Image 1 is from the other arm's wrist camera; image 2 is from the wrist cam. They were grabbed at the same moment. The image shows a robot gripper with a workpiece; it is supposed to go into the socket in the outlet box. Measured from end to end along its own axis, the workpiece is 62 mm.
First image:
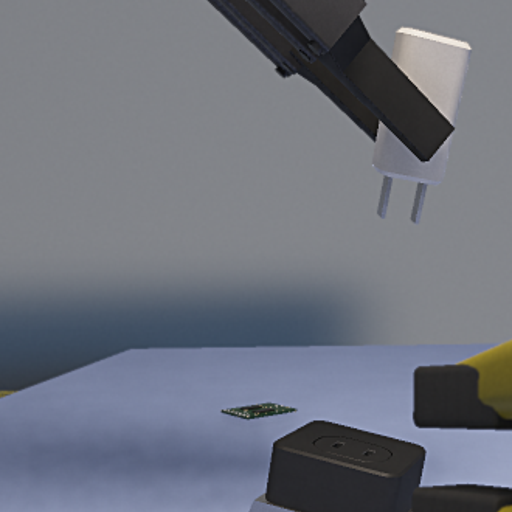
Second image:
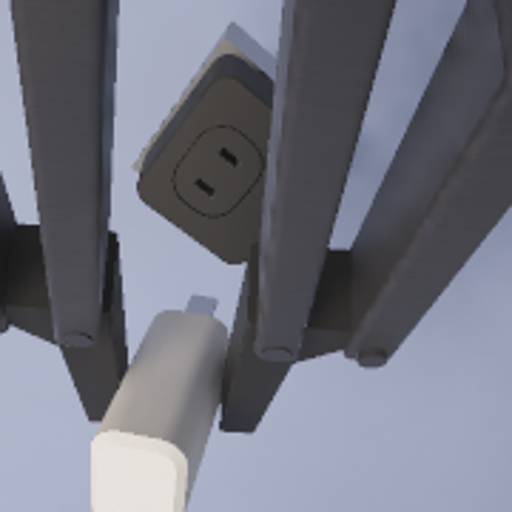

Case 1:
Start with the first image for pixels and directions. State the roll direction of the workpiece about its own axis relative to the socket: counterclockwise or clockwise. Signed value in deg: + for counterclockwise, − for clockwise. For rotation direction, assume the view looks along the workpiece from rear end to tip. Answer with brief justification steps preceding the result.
Across its tip, its midline runs from (378, 216) to (416, 222)
Matched to the socket, that would run from (379, 214) to (416, 224)
So it's rolled about 33° counterclockwise
Answer: 33
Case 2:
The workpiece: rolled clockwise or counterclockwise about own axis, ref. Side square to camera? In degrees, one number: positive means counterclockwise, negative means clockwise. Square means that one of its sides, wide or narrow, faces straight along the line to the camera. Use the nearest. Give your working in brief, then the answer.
Across its tip, its midline runs from (378, 216) to (416, 222)
Square to the camera, that would run from (378, 215) to (417, 224)
So it's rolled about 17° counterclockwise
Answer: 17
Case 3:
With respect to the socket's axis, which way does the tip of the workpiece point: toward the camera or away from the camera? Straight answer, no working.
Away
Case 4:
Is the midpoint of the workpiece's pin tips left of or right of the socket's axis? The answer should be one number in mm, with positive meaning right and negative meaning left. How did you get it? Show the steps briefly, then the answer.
Tip at (397, 219), socket at (353, 448)
Gap along the axis ≈ 86.9 mm
Pushed straight in, it lands at (357, 449)
Its miss has a component of 4.2 px right
Scale that way ≈ 2.63 px/mm
Offset = 4.2 / 2.63 = 1.6 mm
Answer: 1.6
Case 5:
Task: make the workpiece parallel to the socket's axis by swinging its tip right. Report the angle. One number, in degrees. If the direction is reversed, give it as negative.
1
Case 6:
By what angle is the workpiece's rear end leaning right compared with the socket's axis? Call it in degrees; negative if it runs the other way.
1
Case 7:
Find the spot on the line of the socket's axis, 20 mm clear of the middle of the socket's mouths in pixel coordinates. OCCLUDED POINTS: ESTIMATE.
(361, 398)
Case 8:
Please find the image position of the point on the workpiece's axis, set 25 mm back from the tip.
(412, 148)
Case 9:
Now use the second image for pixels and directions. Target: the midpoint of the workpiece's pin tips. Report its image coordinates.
(202, 321)
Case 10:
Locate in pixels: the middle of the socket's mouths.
(217, 173)
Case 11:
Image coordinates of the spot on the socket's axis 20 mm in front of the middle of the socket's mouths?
(215, 199)
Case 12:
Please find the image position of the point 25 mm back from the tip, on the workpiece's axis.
(179, 379)
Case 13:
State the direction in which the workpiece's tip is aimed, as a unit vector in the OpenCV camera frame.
[0.20, -0.62, 0.76]
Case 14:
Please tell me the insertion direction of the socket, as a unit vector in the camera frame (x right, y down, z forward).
[0.06, -0.66, 0.75]
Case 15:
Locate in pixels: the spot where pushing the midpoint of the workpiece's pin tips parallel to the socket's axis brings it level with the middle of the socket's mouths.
(216, 178)
